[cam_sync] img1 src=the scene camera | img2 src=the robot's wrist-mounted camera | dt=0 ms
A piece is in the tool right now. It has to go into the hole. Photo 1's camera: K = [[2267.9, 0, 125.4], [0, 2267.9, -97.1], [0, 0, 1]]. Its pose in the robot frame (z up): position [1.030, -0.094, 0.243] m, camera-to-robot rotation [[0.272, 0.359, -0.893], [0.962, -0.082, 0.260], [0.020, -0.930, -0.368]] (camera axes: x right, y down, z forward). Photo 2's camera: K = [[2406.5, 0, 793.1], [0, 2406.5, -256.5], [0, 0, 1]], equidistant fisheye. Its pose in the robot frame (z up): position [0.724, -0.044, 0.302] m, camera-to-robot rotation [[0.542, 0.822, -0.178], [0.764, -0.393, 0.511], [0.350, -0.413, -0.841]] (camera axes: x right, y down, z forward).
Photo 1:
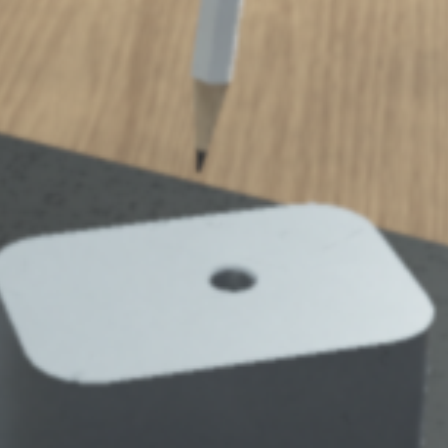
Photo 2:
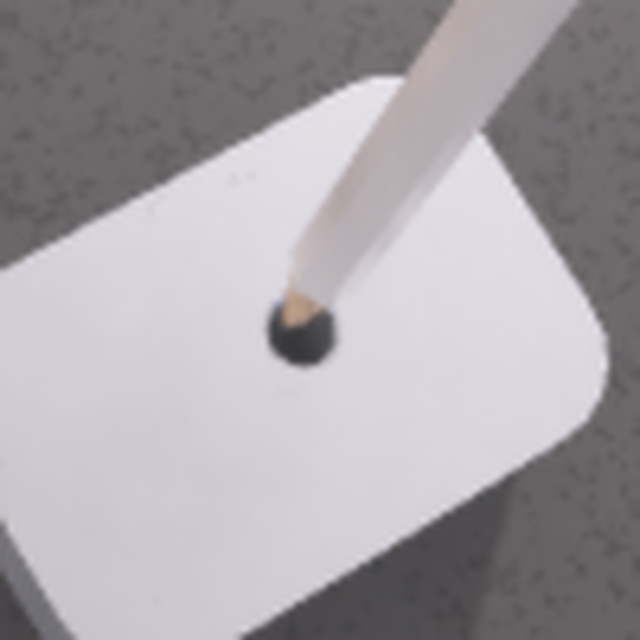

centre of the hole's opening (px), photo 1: (231, 278)
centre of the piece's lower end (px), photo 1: (198, 172)
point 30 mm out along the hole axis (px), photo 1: (238, 126)
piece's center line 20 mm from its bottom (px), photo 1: (213, 63)
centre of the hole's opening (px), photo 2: (302, 331)
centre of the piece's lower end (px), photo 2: (283, 327)
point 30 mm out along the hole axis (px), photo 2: (350, 275)
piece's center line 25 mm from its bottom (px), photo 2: (341, 246)
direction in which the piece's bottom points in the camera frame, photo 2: [-0.40, 0.52, 0.76]
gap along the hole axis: 22.3 mm
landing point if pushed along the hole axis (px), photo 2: (252, 365)
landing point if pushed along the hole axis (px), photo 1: (194, 284)
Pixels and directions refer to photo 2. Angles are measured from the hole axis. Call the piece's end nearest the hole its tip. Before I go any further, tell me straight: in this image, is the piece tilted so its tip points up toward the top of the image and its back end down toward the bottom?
No
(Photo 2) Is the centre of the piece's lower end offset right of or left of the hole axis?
left
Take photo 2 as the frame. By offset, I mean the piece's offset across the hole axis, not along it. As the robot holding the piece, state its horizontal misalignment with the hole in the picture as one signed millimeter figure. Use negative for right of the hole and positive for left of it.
+5.5 mm
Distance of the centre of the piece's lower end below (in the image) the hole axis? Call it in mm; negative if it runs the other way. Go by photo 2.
4.5
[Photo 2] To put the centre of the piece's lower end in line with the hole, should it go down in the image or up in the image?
up
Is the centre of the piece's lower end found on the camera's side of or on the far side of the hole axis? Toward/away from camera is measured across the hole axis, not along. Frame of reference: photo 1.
camera's side
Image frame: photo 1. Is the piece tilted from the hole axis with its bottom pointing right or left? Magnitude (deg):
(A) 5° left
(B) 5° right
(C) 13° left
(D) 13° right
A
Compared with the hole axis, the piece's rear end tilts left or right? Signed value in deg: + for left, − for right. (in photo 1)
-5
